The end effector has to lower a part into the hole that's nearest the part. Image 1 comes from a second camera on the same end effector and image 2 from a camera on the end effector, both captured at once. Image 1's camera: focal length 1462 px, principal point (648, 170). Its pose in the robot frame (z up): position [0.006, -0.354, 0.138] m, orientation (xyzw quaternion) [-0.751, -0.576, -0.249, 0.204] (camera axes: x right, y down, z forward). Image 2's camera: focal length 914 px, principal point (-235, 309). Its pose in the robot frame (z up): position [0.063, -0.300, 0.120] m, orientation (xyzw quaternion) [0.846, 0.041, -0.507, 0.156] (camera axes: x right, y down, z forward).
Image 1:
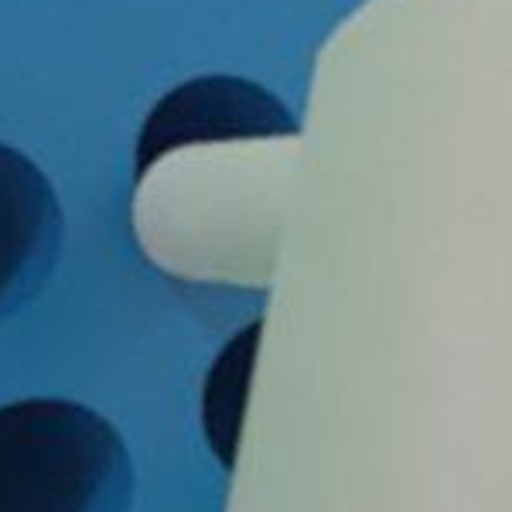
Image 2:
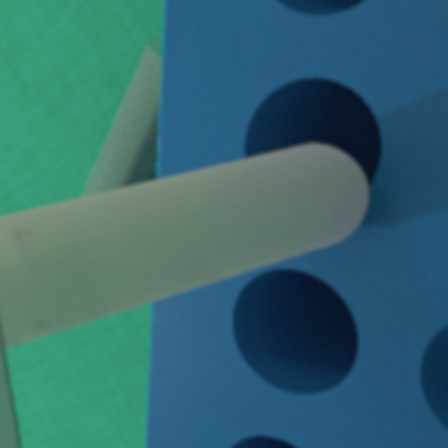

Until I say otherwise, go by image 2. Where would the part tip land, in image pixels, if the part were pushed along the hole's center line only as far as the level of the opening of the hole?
(334, 190)
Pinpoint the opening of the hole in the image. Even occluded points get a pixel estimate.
(308, 148)
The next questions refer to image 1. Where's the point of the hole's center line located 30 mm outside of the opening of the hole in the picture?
(434, 148)
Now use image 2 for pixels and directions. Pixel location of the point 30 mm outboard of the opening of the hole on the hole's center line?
(66, 206)
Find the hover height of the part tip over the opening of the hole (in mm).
2.0
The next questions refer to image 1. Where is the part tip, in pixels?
(196, 212)
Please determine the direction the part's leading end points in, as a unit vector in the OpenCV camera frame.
[-0.61, 0.02, 0.79]
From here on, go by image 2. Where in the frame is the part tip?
(320, 193)
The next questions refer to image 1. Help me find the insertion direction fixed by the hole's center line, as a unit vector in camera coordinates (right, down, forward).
[-0.61, 0.02, 0.79]
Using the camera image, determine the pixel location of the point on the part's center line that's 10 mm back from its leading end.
(254, 212)
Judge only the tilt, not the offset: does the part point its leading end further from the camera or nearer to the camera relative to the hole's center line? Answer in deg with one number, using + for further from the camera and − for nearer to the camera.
0
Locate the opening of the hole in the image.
(223, 162)
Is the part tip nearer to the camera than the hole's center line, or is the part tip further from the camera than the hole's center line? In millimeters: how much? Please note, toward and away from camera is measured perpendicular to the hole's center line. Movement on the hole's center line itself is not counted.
2.8 mm nearer
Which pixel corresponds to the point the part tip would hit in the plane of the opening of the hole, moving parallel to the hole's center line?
(185, 212)
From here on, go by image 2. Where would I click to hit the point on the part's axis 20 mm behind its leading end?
(165, 236)
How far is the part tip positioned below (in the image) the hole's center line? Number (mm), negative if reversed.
4.2
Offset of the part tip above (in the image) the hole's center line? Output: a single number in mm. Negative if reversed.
-4.2
